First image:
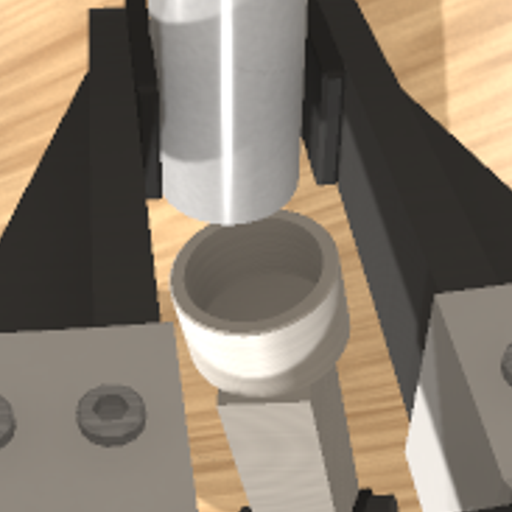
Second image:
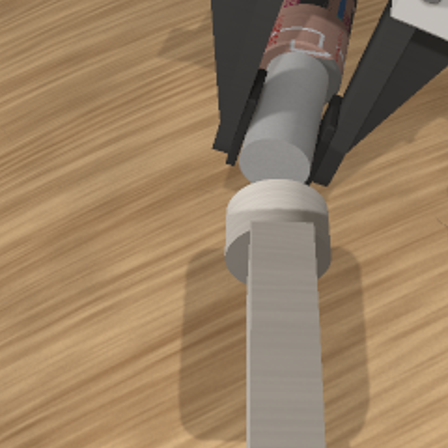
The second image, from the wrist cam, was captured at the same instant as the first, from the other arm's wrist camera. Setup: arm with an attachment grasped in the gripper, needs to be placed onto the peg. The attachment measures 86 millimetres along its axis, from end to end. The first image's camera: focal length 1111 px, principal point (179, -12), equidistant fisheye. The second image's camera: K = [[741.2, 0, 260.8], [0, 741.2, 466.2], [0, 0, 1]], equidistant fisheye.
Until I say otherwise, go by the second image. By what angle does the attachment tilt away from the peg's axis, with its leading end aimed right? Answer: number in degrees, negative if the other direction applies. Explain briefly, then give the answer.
Leading end at (277, 213)
30 mm back along its center line: (279, 339)
If it were straight, that would be at (249, 334)
The difference has a component of 30.9 px right
At about 5.69 px/mm, that's 30.9 / 5.69 = 5.4 mm
Its back end leans asin(5.4 / 30) = 10° that way, so its leading end points left
Answer: -10

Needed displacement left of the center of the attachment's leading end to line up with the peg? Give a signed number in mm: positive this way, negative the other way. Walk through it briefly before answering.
Leading end at (277, 213), peg at (274, 165)
Gap along the axis ≈ 14.1 mm
Pushed straight on, it lands at (288, 166)
Its miss has a component of 13.6 px right
Scale that way ≈ 4.77 px/mm
Offset = 13.6 / 4.77 = 2.9 mm
Answer: 2.9

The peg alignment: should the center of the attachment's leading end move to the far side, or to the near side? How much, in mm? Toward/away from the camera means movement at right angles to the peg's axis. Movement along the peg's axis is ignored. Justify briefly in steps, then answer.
The second image: leading end at (277, 213), peg at (274, 165)
The first image: leading end at (253, 267), peg at (228, 175)
Let g be the gap along the axis, d the offset away from the second image's camera, and s the offset to the right in the second image
s ≈ 2.9 mm
In the second image it looks 9.1 mm out along the axis: 0.69 g + 0.73 d - 0.01 s = 9.1
In the first image it looks 10.8 mm out along the axis: 0.74 g - 0.68 d = 10.8
Solving: g = 14.0 mm, d = -0.7 mm
Answer: far side, 0.7 mm
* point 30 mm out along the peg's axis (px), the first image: (228, 348)
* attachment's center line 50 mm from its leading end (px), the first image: (308, 487)
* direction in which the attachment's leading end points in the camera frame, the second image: [0.00, -0.92, 0.39]
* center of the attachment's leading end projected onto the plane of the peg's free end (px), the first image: (255, 179)
